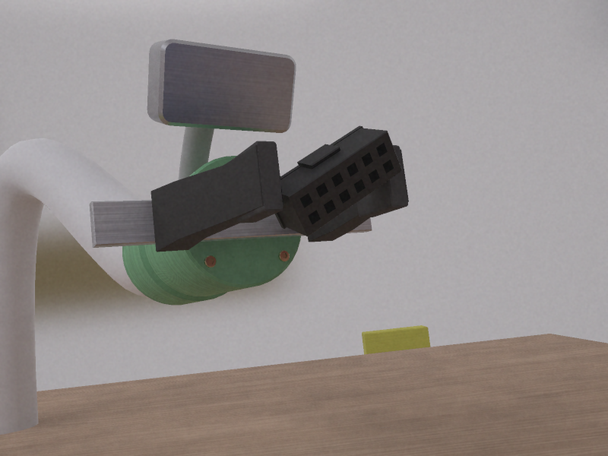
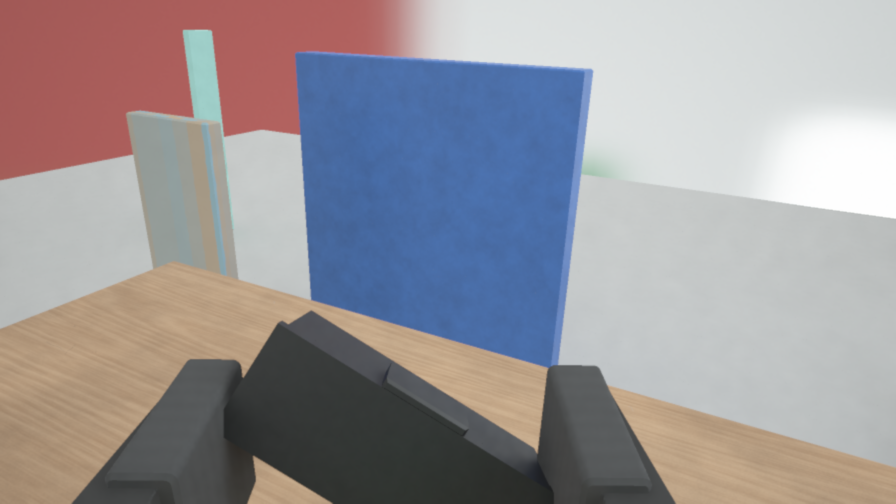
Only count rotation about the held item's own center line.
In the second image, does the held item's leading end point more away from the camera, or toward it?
Away
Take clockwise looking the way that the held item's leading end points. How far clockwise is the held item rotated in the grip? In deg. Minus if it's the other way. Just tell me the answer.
31
